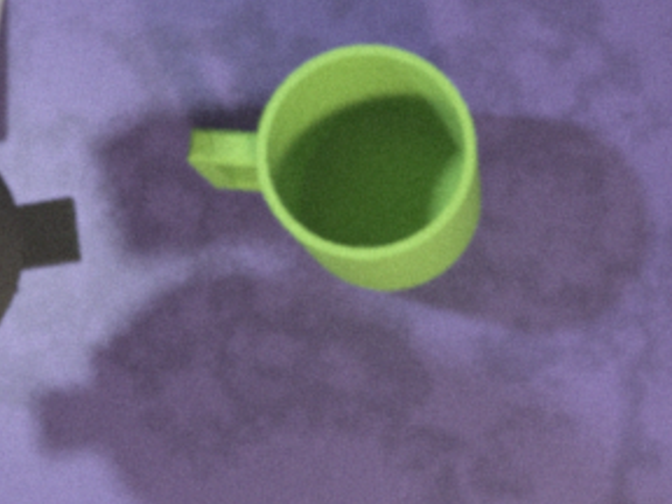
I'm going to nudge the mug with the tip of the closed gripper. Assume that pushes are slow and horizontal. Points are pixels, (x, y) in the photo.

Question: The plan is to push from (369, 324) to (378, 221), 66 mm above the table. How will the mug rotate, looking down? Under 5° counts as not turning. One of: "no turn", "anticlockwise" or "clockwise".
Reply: anticlockwise
